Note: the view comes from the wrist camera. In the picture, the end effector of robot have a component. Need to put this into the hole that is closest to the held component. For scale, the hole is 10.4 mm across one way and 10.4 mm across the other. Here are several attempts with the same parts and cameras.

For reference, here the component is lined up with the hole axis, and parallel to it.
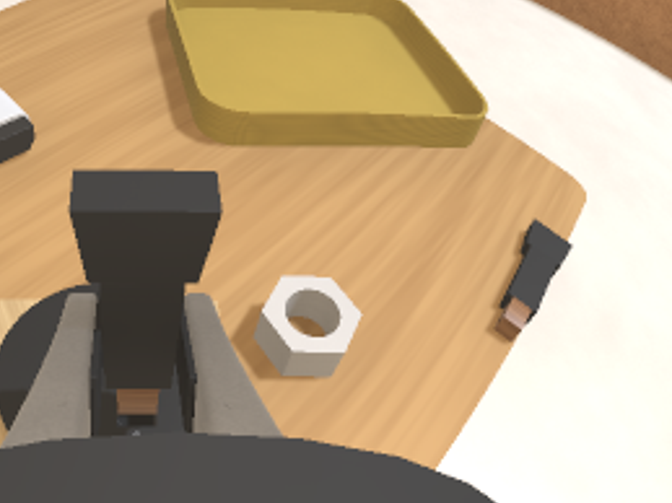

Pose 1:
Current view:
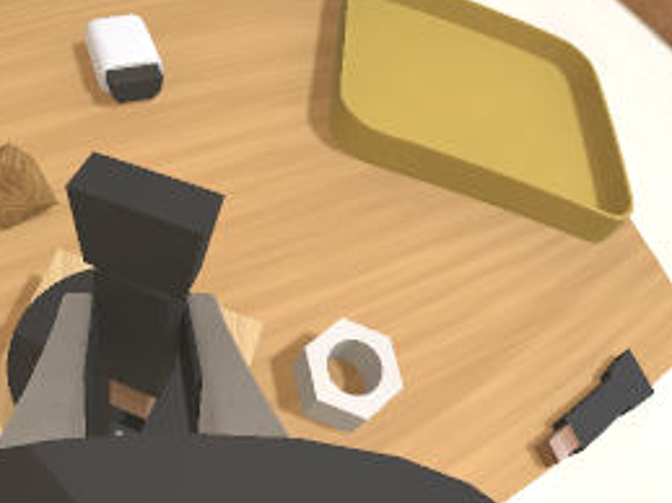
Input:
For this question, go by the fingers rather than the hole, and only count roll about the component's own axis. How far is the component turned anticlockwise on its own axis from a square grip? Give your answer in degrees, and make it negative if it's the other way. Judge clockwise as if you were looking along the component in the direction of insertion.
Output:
-26
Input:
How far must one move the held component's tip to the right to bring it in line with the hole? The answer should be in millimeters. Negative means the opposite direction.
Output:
-1.4
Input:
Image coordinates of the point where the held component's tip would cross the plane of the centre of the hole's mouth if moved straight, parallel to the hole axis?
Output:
(135, 408)

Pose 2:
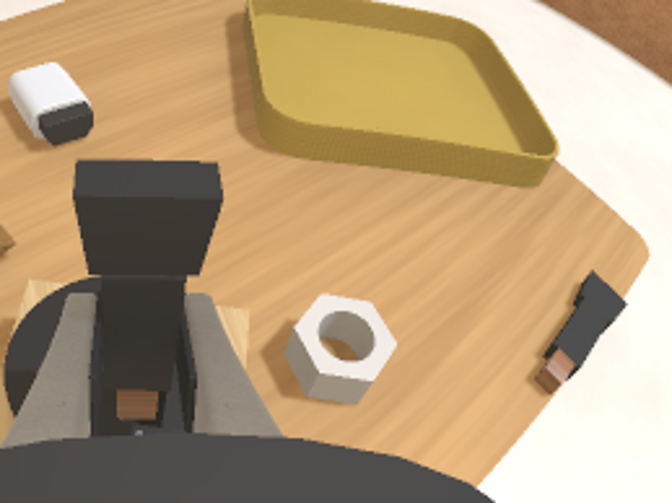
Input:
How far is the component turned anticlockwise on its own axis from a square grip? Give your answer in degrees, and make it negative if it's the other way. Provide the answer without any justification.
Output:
0
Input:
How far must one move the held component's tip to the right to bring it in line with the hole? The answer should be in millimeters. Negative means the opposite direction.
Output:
2.2
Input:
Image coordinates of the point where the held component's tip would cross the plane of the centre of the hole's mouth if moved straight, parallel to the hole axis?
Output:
(135, 406)

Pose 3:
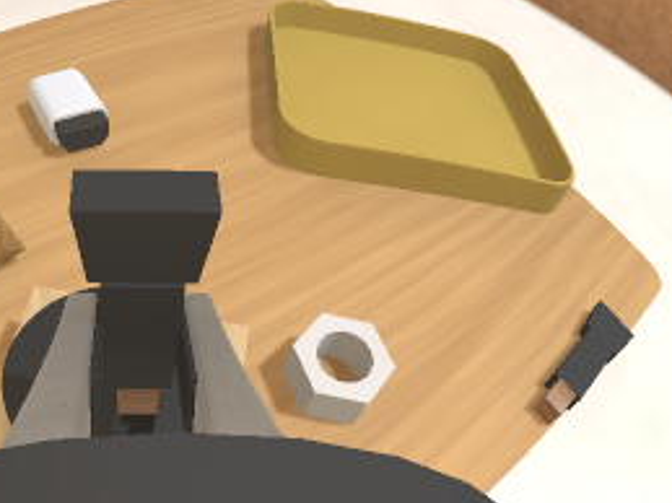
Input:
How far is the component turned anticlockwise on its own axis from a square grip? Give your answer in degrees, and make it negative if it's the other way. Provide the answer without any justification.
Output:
0
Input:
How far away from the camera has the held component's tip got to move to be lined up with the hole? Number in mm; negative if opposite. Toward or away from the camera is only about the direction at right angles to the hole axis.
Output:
-2.7
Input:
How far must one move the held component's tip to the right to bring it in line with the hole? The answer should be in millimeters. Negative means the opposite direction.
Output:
-0.1
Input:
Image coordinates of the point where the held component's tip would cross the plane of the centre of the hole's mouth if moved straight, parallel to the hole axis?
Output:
(136, 408)

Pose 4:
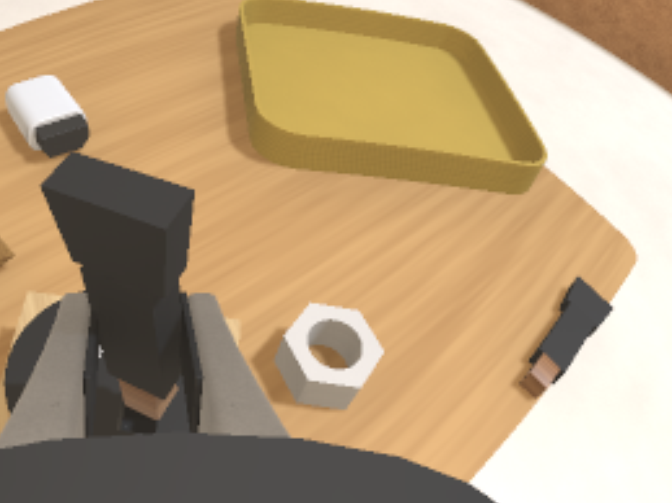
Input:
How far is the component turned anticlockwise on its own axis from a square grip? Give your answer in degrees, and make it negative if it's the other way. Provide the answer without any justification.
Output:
-31
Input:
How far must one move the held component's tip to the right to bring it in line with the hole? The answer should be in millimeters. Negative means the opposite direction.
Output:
-3.0
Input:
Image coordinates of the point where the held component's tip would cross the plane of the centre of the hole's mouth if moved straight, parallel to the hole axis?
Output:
(149, 415)
